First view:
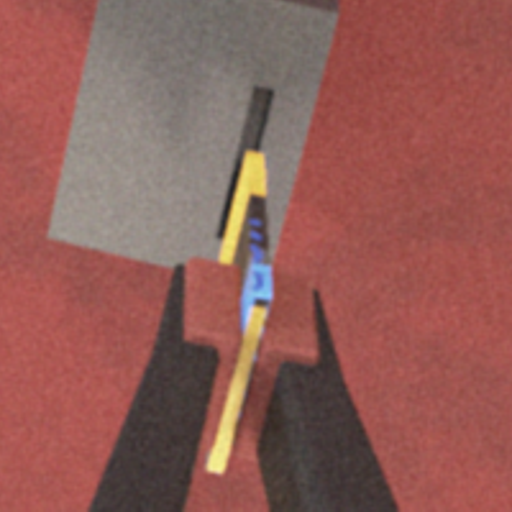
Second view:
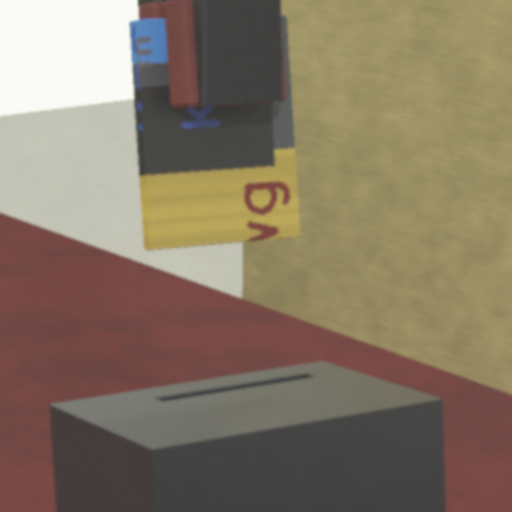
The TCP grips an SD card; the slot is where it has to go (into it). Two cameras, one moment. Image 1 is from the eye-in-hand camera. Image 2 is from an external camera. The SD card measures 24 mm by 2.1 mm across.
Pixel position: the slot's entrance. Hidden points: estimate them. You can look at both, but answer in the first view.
(244, 165)

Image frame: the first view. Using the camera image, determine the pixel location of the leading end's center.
(234, 232)

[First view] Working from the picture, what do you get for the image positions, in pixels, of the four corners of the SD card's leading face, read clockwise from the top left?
(247, 150), (263, 153), (222, 310), (206, 307)

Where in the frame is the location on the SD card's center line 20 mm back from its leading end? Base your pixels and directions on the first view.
(236, 322)

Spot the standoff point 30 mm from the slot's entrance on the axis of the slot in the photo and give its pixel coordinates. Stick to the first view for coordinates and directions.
(228, 273)

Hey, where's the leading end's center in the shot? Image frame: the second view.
(223, 243)

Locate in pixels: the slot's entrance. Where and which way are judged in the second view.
(236, 387)

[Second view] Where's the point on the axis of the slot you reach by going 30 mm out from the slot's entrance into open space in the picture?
(226, 181)

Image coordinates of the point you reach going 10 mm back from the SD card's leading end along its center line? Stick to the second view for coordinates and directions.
(219, 173)

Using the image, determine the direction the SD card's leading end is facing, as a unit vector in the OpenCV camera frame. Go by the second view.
[0.06, 0.99, 0.09]

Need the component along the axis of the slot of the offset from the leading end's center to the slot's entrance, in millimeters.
21.2

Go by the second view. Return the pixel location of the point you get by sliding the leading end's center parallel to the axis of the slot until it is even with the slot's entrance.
(230, 388)

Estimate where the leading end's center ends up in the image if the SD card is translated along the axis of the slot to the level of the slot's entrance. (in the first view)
(245, 159)

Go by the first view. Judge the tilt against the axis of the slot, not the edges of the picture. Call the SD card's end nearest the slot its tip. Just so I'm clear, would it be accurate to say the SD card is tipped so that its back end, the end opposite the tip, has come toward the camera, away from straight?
No

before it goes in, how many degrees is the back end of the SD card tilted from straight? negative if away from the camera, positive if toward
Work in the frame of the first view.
-2.1°

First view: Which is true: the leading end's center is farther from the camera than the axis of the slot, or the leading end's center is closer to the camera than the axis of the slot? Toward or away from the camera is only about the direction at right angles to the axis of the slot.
Closer

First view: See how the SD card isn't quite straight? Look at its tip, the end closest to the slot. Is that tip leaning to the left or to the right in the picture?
Left

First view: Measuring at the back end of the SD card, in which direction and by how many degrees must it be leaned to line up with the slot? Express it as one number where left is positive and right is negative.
+5.3°
